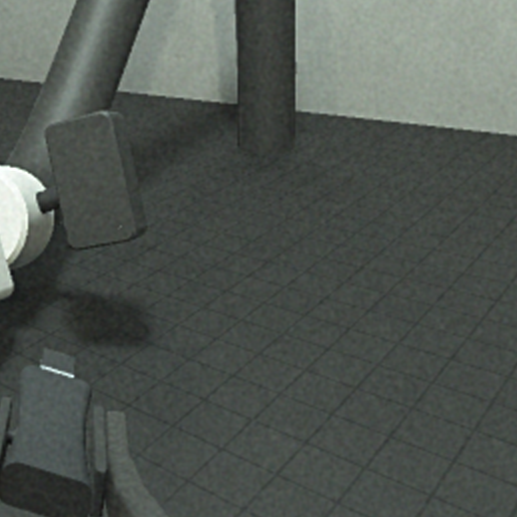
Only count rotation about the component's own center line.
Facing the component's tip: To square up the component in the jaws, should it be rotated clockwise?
Yes
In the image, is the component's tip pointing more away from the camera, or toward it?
Away
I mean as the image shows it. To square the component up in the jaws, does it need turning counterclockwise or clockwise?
Counterclockwise
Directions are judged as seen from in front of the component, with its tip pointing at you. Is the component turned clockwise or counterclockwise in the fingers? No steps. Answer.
Counterclockwise
